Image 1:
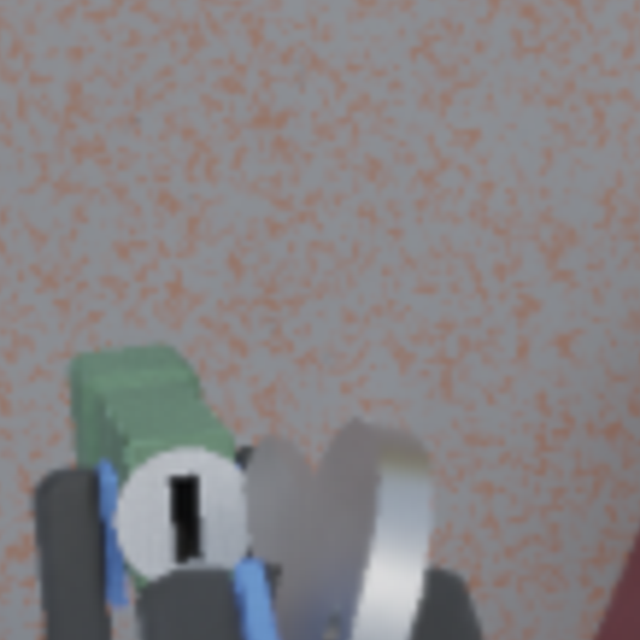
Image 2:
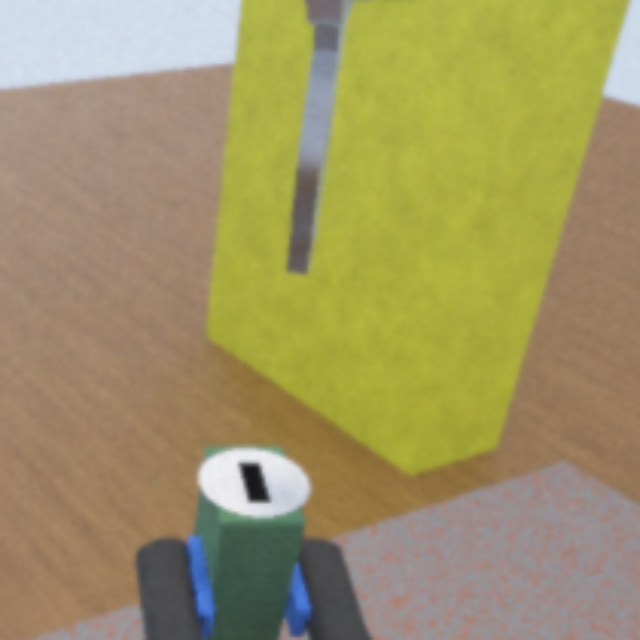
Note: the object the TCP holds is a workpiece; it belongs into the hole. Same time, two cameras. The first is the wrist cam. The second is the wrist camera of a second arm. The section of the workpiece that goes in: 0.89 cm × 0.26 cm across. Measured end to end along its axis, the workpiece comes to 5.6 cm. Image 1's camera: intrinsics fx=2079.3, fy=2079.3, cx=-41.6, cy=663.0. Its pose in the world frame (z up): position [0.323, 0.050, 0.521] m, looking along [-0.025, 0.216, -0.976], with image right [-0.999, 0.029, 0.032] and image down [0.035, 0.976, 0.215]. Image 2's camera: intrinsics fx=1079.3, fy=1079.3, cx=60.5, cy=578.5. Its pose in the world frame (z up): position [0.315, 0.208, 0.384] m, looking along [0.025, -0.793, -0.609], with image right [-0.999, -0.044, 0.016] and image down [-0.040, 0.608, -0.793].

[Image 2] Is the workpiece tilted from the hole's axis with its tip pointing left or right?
right
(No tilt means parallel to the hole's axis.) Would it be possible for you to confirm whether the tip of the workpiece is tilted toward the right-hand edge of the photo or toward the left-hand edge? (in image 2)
It is tilted toward the right-hand edge.
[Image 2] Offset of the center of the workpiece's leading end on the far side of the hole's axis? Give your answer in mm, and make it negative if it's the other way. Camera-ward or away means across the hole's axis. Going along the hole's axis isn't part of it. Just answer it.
10.5
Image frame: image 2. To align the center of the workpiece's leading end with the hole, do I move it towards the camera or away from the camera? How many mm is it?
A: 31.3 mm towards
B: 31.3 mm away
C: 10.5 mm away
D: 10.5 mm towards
D
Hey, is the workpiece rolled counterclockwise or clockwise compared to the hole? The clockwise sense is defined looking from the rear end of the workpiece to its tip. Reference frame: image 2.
clockwise
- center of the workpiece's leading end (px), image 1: (259, 476)
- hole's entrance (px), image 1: (186, 518)
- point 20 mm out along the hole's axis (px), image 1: (217, 567)
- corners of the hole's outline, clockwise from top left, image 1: (167, 476), (197, 472), (204, 560), (174, 563)
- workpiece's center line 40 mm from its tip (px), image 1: (332, 596)
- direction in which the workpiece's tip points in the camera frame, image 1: [0.00, -0.30, 0.95]
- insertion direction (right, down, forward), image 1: [-0.04, -0.30, 0.95]
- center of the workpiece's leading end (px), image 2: (298, 268)
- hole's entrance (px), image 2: (253, 482)
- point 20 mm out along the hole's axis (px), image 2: (277, 352)
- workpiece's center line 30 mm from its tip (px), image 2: (332, 8)
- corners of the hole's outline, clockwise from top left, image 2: (237, 461), (259, 461), (271, 503), (248, 503)
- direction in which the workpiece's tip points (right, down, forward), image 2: [0.03, 0.74, 0.68]
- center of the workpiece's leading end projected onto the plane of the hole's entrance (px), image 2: (266, 439)
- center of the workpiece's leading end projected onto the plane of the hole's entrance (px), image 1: (212, 421)
